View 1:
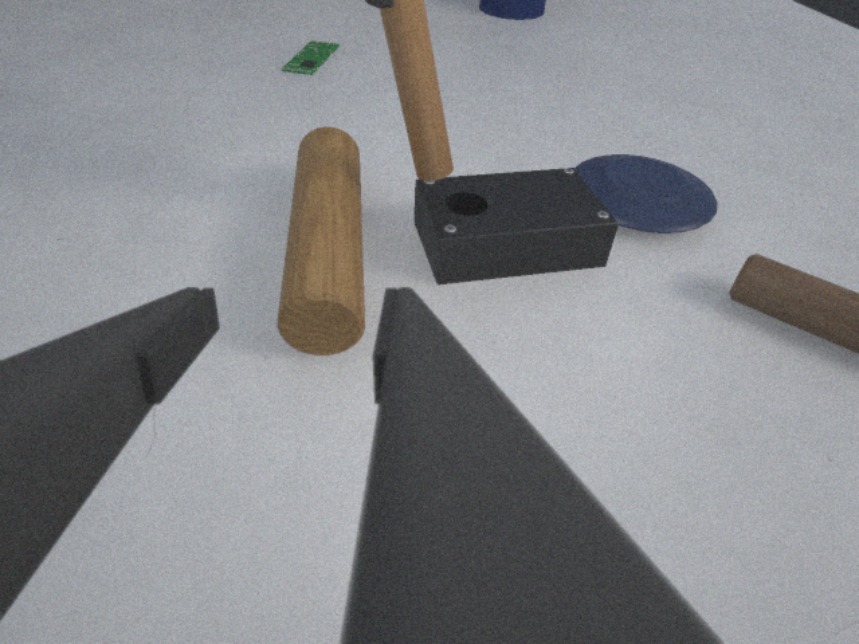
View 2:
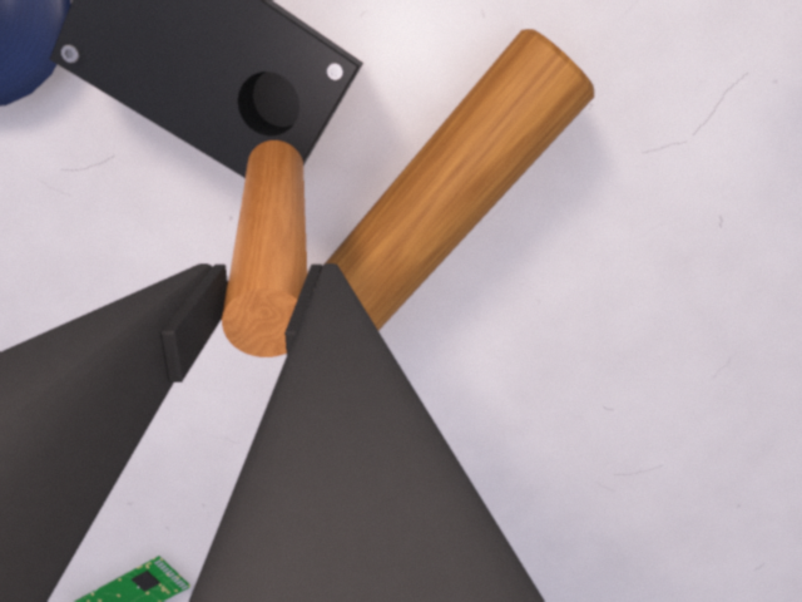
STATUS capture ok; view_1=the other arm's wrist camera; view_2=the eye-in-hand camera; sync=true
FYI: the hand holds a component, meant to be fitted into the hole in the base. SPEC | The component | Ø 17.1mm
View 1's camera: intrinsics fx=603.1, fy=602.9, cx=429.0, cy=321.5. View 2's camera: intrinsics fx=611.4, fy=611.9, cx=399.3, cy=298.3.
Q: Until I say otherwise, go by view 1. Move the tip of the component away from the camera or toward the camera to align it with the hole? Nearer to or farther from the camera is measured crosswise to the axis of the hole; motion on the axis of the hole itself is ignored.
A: Toward
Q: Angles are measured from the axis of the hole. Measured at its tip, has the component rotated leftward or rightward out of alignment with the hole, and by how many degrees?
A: Rightward, 13°
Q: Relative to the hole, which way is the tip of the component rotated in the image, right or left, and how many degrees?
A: Right, 13 degrees
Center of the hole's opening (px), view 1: [466, 203]
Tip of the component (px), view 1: [434, 171]
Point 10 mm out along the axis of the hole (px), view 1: [468, 183]
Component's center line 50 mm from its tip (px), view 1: [412, 58]
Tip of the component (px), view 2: [276, 167]
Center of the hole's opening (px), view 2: [268, 104]
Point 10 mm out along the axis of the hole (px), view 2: [262, 107]
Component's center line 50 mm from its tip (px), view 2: [271, 243]
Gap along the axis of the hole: 10 mm
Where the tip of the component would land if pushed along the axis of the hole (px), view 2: [281, 161]
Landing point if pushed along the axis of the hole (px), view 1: [433, 190]
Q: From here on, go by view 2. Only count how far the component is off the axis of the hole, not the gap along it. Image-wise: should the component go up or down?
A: Up
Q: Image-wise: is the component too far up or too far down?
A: Too far down
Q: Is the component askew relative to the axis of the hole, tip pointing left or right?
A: Left
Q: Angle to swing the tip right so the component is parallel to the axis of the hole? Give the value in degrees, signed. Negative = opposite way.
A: +8
